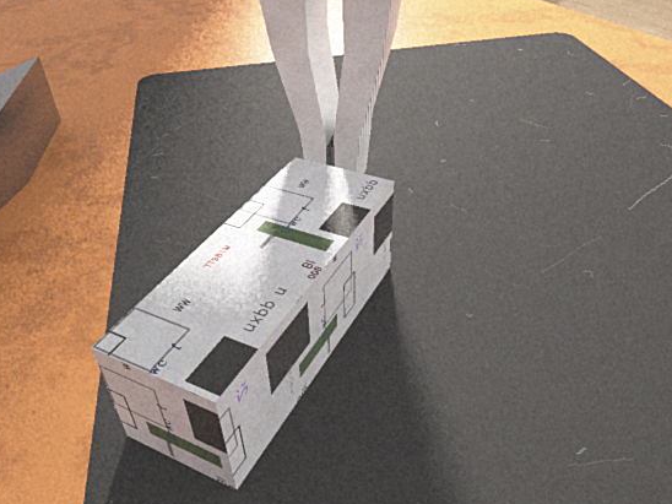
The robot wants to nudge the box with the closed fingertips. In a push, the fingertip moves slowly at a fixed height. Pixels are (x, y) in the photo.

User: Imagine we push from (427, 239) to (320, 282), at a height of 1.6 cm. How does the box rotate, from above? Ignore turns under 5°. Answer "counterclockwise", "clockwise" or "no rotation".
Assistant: counterclockwise
